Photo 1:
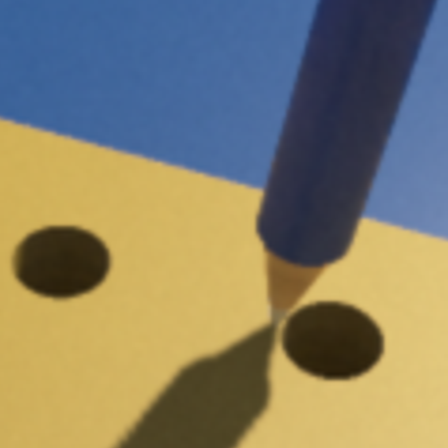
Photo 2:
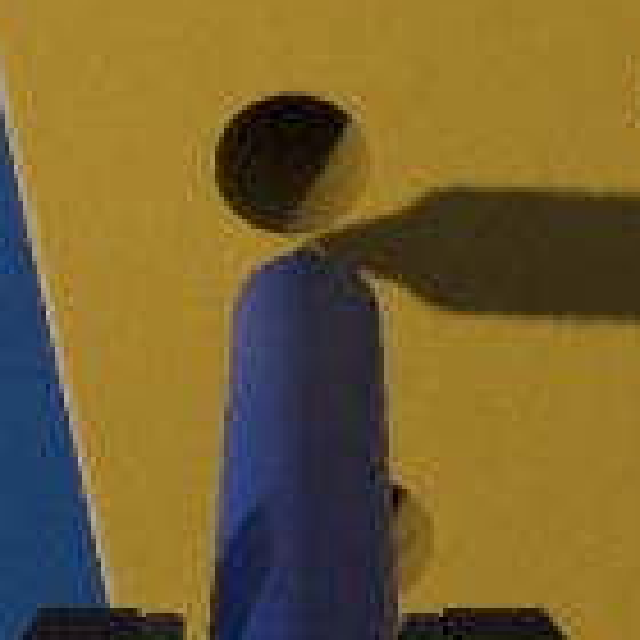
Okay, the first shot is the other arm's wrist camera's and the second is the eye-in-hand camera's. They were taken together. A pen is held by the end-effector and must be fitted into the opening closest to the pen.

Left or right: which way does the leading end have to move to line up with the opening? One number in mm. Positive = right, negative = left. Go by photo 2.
-1

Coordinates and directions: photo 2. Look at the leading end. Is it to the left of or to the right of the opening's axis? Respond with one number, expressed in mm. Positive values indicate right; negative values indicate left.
1

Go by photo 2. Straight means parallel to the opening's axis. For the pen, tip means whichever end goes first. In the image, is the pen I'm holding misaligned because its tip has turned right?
Yes

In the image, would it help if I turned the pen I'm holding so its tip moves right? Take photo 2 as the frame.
No

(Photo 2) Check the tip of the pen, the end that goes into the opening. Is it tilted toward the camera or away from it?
Away from it

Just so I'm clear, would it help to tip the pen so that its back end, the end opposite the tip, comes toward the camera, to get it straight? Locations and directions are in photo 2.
No

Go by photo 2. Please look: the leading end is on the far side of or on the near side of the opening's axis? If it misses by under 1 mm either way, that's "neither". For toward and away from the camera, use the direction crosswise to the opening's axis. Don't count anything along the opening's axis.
Far side

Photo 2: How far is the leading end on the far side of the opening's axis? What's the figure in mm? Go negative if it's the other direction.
5
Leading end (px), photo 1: (275, 322)
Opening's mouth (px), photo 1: (332, 340)
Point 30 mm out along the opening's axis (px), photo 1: (368, 98)
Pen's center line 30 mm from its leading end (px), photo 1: (348, 88)
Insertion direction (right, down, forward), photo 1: [0.01, 0.67, 0.74]
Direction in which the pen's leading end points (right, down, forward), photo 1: [-0.12, 0.65, 0.75]
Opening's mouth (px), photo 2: (291, 164)
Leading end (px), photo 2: (307, 246)
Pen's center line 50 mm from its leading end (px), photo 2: (303, 616)
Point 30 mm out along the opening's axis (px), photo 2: (311, 410)
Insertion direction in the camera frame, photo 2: [0.00, -0.33, 0.94]
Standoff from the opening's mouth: 0 mm
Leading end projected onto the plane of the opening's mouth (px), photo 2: (306, 244)
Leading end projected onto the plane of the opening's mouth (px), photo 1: (274, 323)
